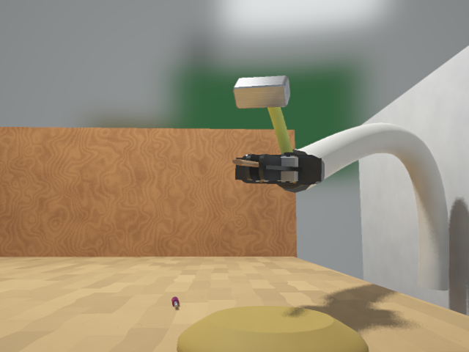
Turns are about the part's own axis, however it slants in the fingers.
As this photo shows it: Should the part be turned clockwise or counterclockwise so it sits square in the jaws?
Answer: Counterclockwise
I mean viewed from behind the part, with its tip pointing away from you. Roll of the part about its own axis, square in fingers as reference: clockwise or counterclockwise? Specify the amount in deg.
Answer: 14.4° counterclockwise
